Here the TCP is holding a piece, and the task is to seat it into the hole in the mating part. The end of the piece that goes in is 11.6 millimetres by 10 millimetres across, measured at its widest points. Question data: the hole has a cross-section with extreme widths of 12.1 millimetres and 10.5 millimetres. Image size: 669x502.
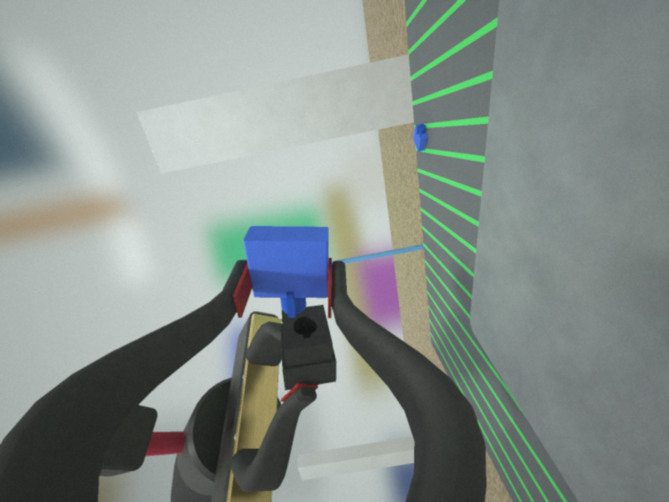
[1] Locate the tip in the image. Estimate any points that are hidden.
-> x=293, y=305
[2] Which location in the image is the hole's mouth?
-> x=305, y=325
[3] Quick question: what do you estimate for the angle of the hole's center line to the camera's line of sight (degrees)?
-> 43
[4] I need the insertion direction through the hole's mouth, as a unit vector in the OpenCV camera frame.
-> [-0.01, 0.84, 0.54]
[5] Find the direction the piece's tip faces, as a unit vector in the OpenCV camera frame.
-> [-0.01, 0.84, 0.55]
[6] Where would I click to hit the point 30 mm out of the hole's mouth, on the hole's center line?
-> x=301, y=267
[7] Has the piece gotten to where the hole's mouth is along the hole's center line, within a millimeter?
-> No
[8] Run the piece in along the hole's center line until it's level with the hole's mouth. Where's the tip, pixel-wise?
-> x=295, y=326
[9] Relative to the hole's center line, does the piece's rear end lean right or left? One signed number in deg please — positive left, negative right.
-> 0
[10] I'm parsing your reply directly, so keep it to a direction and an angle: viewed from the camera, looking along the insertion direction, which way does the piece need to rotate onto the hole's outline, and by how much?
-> counterclockwise 11°
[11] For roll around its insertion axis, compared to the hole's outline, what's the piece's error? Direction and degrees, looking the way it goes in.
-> Clockwise 11°
